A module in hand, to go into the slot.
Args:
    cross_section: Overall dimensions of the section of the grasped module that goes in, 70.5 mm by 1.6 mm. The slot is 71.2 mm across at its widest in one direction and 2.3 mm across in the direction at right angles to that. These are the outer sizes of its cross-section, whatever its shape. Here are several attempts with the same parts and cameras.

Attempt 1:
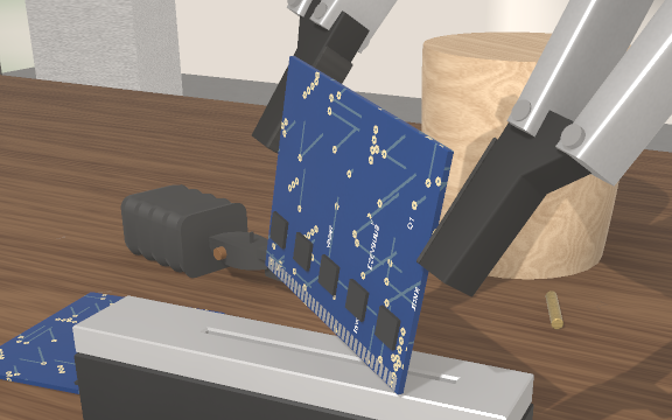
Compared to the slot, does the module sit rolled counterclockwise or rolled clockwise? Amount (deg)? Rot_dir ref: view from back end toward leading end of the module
34.0° clockwise
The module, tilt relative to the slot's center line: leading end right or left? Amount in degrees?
8.9° left
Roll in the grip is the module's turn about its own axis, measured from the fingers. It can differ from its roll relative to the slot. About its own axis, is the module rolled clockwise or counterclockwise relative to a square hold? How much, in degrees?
0.5° clockwise
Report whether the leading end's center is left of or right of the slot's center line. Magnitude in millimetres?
1 mm right
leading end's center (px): (327, 323)

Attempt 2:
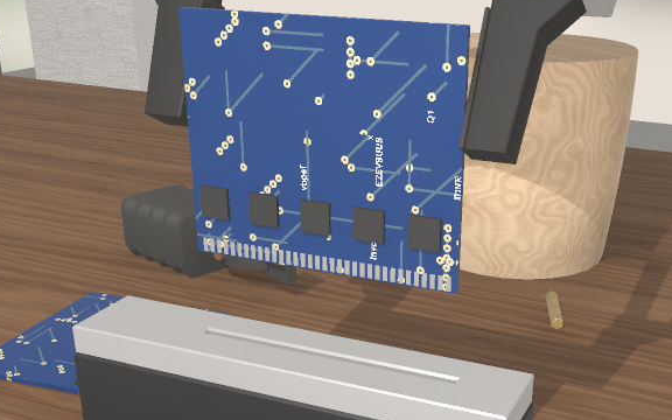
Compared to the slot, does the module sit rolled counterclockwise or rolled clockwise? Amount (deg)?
0.0°
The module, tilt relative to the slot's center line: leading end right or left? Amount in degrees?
0.0°
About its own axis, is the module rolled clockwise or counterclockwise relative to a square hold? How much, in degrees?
0.0°
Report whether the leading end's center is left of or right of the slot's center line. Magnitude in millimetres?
0 mm
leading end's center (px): (321, 270)

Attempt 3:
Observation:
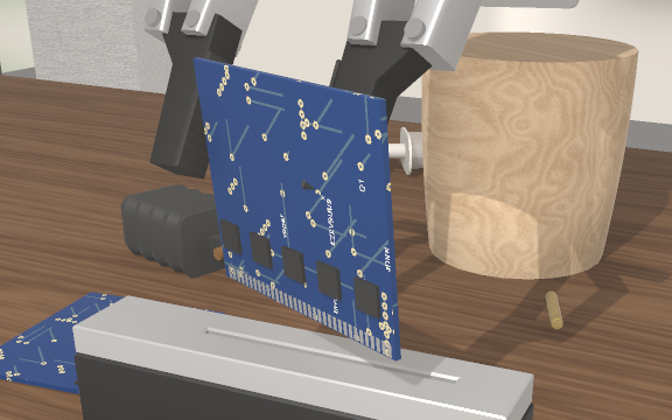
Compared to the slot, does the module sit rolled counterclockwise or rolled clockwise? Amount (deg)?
25.3° clockwise
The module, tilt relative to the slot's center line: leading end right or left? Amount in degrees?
4.2° right
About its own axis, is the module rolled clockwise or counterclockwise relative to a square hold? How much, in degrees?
13.9° clockwise
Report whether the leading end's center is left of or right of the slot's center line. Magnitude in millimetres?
4 mm left
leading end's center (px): (305, 313)

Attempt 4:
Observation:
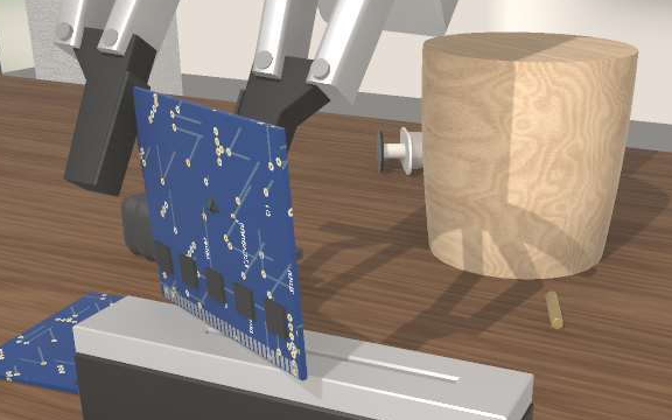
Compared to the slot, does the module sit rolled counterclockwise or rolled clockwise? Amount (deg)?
27.3° clockwise
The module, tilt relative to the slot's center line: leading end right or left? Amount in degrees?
3.0° right
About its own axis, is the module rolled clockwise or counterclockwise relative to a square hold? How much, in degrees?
27.0° clockwise
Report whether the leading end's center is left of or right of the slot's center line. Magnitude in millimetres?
24 mm left
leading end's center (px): (227, 333)

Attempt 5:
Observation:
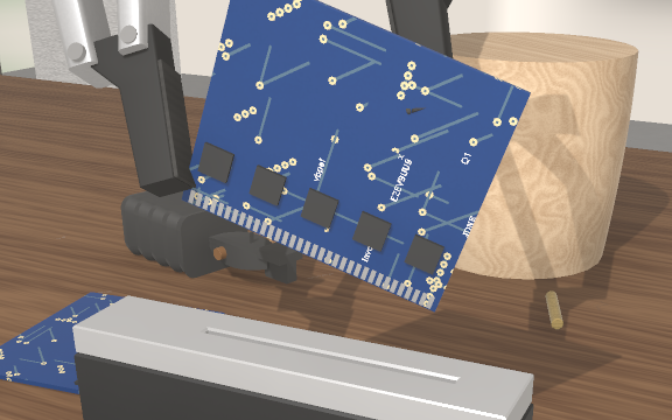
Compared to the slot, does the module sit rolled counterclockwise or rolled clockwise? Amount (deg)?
9.4° counterclockwise
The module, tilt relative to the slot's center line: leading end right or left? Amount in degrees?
17.7° left
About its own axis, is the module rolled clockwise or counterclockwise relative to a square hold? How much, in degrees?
9.2° clockwise
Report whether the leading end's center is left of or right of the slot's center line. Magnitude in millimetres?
3 mm left
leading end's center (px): (308, 254)

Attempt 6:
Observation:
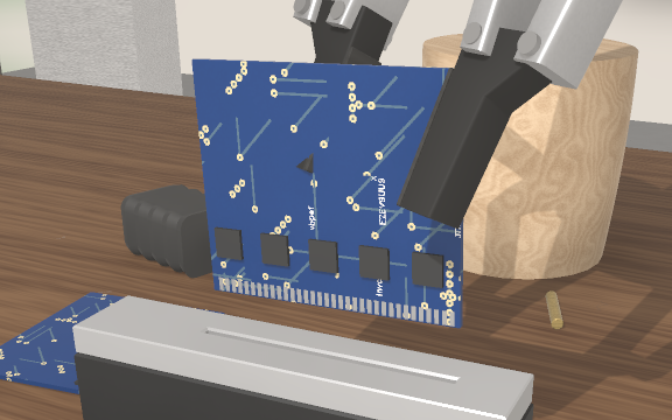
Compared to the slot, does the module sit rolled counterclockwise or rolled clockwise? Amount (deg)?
2.6° clockwise
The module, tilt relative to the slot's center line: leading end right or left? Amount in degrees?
1.6° right
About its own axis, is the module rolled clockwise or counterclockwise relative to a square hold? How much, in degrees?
24.0° counterclockwise
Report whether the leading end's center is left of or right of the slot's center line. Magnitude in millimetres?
2 mm right
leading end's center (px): (331, 307)

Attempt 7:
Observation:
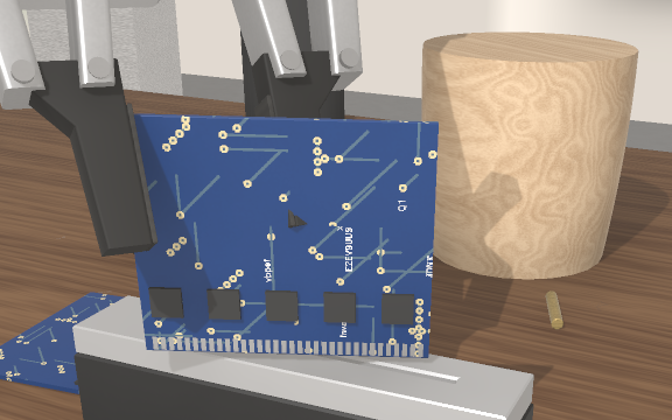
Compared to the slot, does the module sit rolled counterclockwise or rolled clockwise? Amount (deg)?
21.7° counterclockwise
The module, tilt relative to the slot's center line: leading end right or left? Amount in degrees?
0.1° left
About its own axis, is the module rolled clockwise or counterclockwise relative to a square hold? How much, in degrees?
28.5° clockwise
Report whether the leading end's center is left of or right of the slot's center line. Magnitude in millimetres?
9 mm left
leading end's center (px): (287, 352)

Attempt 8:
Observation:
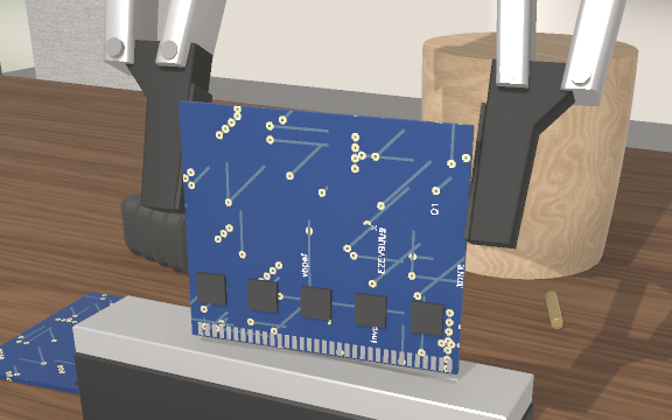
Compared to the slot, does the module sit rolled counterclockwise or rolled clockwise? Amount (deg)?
6.4° counterclockwise
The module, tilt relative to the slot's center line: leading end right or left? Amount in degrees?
1.2° left
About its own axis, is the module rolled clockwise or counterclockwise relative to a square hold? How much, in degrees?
0.0°
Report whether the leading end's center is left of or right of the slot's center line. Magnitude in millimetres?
1 mm left
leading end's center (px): (320, 353)
